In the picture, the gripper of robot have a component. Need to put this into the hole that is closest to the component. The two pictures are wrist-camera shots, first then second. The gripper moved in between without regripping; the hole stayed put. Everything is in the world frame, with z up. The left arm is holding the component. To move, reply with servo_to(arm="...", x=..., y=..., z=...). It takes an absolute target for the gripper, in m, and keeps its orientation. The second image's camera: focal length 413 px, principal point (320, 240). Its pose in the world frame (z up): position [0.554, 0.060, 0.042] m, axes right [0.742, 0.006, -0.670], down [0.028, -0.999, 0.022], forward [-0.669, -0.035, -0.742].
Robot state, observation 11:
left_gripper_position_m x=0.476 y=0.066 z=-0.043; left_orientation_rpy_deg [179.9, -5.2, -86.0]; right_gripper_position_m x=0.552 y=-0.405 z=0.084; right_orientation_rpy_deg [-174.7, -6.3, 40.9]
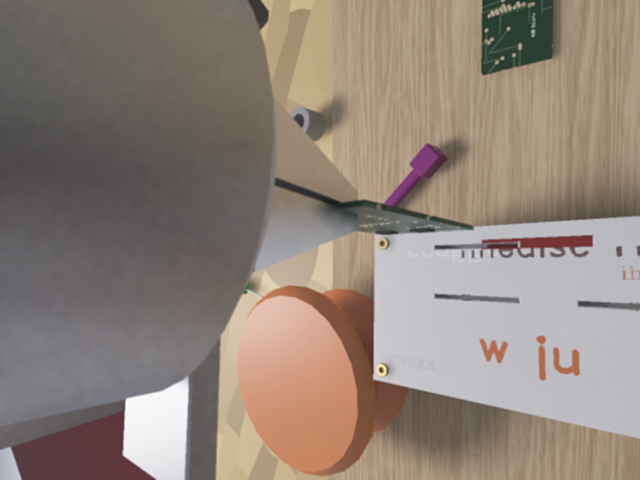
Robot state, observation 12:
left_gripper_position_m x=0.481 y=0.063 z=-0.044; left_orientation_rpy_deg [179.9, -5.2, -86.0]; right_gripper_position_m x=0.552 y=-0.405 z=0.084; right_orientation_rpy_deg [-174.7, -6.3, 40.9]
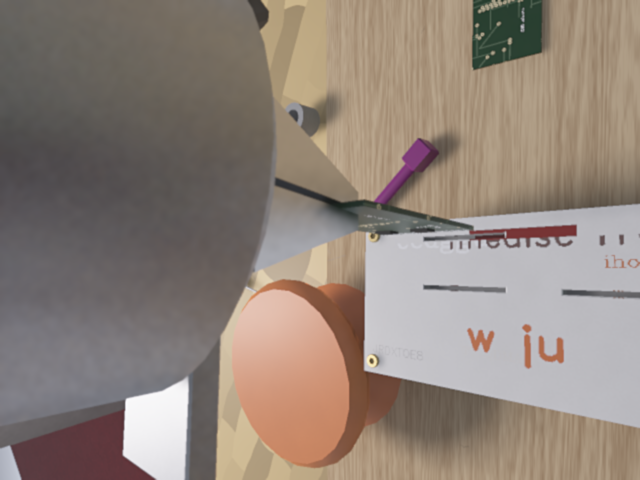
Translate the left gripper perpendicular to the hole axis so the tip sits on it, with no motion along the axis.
servo_to(arm="left", x=0.481, y=0.063, z=-0.044)

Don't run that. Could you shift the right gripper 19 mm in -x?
servo_to(arm="right", x=0.533, y=-0.405, z=0.084)
